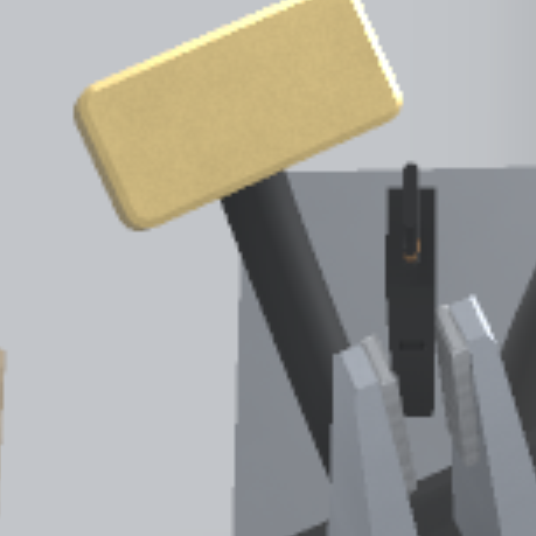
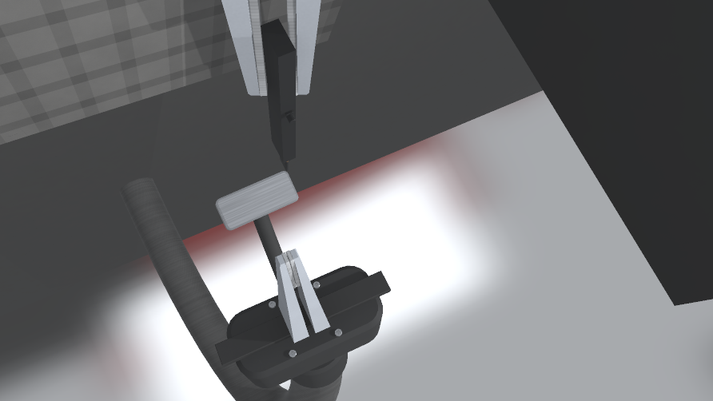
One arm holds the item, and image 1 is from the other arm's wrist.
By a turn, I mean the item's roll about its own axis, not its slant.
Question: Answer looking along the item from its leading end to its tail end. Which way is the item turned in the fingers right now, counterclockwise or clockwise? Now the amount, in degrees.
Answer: Clockwise, 24°
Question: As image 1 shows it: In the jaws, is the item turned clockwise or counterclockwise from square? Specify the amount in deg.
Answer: Clockwise, 24°
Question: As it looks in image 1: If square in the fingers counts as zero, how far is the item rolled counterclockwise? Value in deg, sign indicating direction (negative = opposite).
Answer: -24
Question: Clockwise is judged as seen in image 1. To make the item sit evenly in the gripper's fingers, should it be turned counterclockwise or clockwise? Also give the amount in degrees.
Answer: Counterclockwise, 24°
